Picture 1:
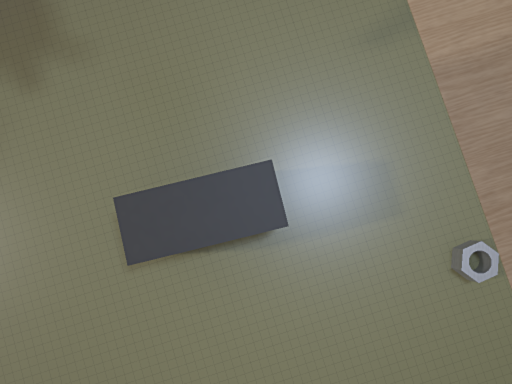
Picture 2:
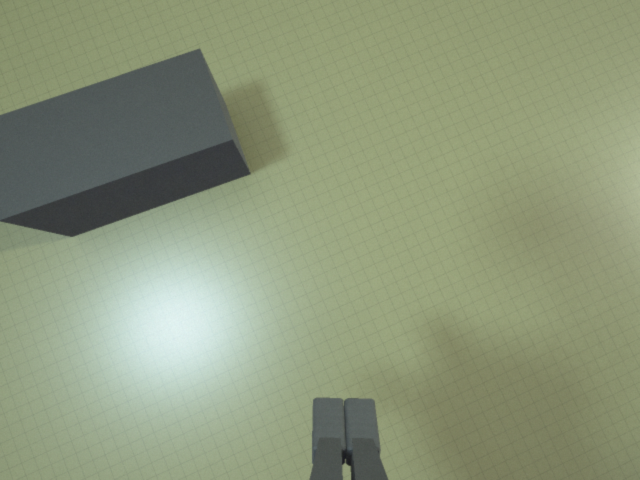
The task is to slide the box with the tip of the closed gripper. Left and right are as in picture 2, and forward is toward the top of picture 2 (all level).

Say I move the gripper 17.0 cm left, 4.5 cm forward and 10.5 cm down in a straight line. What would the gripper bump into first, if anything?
Nothing
